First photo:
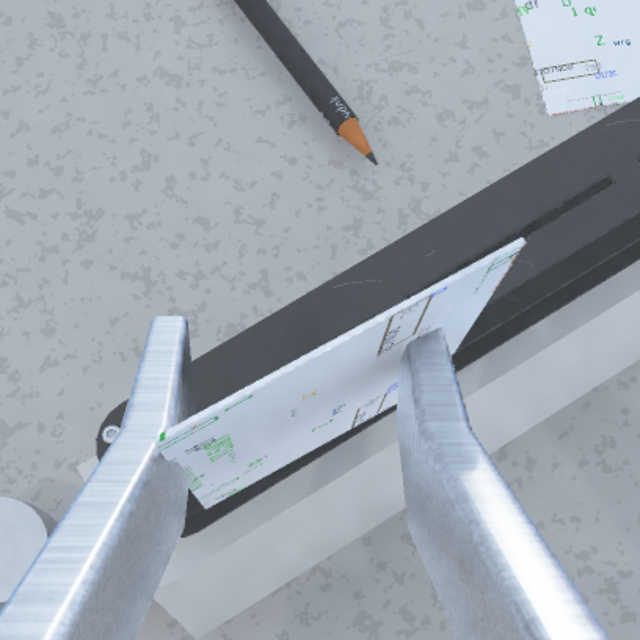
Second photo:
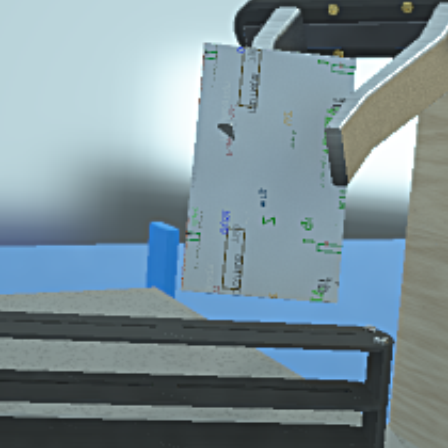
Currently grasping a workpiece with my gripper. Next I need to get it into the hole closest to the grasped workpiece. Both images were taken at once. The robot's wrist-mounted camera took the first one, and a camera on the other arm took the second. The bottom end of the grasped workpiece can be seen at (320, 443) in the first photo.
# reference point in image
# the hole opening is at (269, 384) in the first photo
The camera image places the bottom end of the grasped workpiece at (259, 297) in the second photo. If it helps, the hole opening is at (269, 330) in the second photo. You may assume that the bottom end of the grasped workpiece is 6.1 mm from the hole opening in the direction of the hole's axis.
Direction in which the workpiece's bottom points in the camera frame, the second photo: [-0.09, 0.99, -0.09]
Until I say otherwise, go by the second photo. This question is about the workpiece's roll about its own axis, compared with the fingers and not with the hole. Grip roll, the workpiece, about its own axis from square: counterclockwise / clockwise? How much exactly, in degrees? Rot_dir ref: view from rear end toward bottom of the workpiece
Counterclockwise, 29.2 degrees
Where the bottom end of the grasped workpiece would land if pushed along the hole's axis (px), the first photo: (321, 452)
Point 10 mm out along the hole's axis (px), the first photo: (266, 367)
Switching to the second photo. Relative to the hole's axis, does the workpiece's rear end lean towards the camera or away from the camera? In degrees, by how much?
Away, 9.4 degrees
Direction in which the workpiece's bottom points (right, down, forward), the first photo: [-0.01, 0.19, 0.98]
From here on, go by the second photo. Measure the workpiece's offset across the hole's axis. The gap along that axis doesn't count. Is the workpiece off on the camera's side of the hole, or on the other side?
the other side
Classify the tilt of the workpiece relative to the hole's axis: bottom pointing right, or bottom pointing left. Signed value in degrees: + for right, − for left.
-0.4
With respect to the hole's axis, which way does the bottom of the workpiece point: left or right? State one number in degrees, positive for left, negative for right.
0.4
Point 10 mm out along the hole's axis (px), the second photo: (272, 299)
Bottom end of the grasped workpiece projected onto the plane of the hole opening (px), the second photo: (258, 314)
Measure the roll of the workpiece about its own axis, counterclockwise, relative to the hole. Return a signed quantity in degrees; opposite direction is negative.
-3.0
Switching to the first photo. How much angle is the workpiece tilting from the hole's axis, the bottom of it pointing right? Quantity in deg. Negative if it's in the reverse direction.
-2.0
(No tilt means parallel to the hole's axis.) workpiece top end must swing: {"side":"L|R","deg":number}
{"side":"L","deg":2.0}
